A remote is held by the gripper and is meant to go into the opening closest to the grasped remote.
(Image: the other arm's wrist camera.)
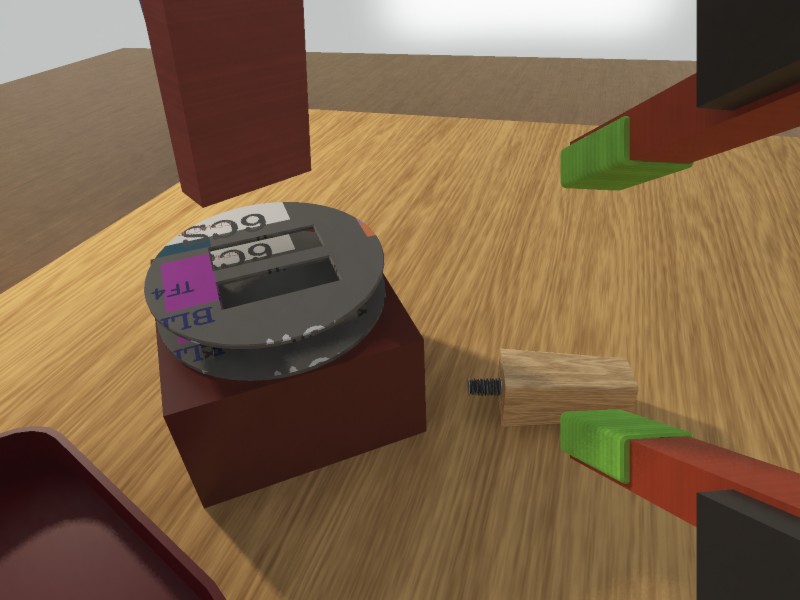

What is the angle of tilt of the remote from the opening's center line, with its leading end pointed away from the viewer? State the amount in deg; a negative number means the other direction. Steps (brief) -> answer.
Leading end at (249, 181)
50 mm back along its center line: (227, 2)
If it were straight, that would be at (211, 2)
The difference has a component of 0.1 px away from the viewer
At about 0.9 px/mm, that's 0.1 / 0.9 = 0.1 mm
Its tail end leans asin(0.1 / 50) = 0° that way
Final answer: 0
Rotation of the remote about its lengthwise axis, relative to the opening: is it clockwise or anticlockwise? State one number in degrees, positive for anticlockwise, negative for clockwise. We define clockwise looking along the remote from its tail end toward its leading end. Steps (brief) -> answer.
Across its leading end, its midline runs from (192, 200) to (300, 164)
Matched to the opening, that would run from (184, 189) to (310, 174)
So it's rolled about 23° anticlockwise
Final answer: 23
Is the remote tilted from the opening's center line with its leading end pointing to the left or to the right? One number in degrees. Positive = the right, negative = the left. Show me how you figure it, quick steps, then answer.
Leading end at (249, 181)
50 mm back along its center line: (227, 2)
If it were straight, that would be at (211, 2)
The difference has a component of 15.8 px to the right
At about 4.08 px/mm, that's 15.8 / 4.08 = 3.9 mm
Its tail end leans asin(3.9 / 50) = 4° that way, so its leading end points to the left
Final answer: -4
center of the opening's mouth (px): (278, 280)
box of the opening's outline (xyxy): [217, 256, 340, 308]
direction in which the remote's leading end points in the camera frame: [-0.06, 0.77, 0.63]
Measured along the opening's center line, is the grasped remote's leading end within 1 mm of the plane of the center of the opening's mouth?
no
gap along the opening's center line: 40.5 mm
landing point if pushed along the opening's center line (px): (271, 282)
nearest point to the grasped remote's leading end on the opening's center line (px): (258, 179)
